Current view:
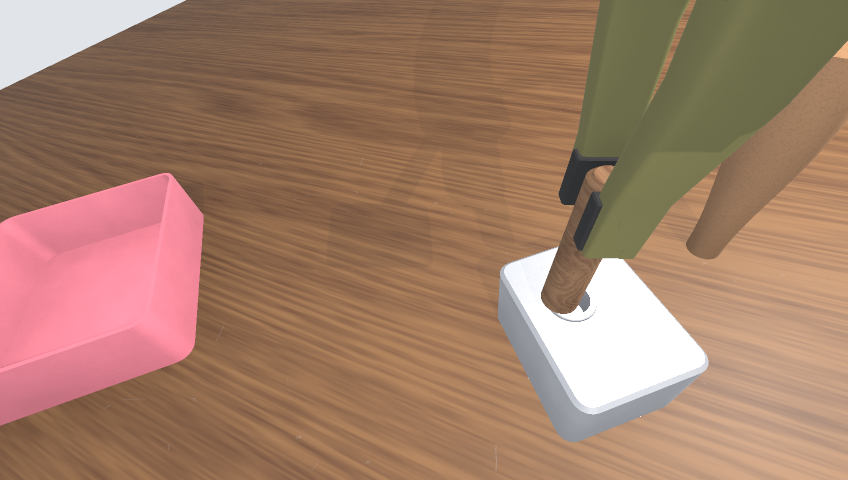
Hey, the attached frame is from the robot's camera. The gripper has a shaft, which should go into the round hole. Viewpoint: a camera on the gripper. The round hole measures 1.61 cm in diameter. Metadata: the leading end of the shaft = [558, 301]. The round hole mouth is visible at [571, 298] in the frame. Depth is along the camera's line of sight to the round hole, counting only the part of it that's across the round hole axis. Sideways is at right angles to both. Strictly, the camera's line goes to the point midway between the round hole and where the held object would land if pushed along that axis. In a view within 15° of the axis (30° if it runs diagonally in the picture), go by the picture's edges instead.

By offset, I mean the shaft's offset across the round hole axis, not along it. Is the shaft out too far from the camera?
No

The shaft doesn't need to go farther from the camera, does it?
Yes, it does.

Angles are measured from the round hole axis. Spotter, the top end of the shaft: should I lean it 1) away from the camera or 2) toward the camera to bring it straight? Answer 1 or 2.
2

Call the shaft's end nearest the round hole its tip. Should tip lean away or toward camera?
away

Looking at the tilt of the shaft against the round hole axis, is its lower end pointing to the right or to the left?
Left

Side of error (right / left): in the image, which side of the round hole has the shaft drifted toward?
Left

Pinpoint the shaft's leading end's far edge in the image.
[561, 291]

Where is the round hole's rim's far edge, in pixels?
[575, 284]

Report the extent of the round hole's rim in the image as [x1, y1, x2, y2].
[553, 283, 590, 314]

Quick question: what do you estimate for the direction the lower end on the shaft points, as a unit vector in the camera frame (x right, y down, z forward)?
[0.00, 0.69, 0.73]

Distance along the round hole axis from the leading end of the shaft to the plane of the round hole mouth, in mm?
3.7 mm

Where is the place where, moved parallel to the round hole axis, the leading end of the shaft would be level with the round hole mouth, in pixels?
[556, 305]

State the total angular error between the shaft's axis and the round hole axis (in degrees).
7.1
